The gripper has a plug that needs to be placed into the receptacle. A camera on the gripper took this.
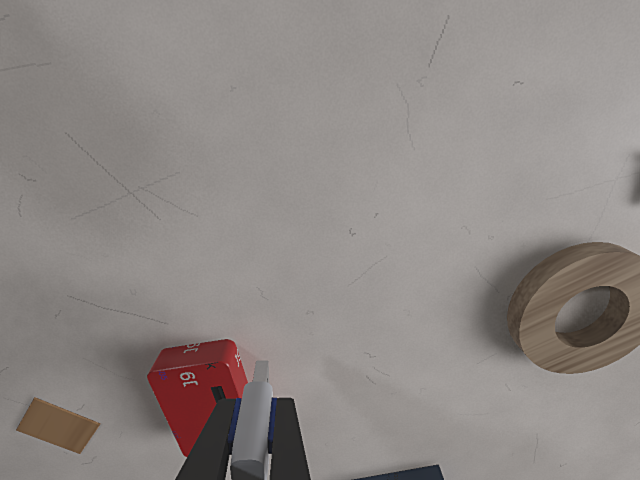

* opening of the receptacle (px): (219, 397)
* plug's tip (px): (262, 372)
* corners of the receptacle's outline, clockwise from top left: (210, 387), (221, 385), (228, 406), (218, 408)
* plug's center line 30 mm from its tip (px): (251, 451)
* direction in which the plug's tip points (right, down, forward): [-0.06, -0.43, 0.90]
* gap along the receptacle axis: 14.5 mm
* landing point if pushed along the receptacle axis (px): (267, 346)
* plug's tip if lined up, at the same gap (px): (211, 426)
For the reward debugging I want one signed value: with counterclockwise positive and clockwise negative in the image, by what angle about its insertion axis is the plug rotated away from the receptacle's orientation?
-11°
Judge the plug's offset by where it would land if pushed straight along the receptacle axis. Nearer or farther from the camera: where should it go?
farther
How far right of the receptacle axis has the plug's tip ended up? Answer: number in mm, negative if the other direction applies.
14.3
